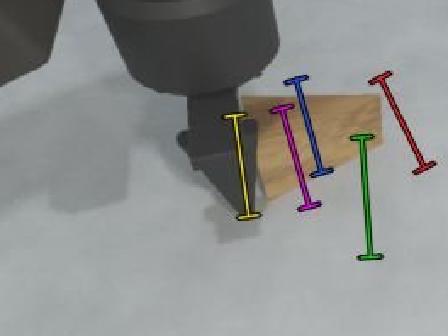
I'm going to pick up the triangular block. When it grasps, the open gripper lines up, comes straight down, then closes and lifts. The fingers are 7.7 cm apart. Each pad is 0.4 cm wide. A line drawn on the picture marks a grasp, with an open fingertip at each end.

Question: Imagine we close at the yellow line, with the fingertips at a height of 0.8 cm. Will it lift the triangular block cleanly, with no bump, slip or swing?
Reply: No
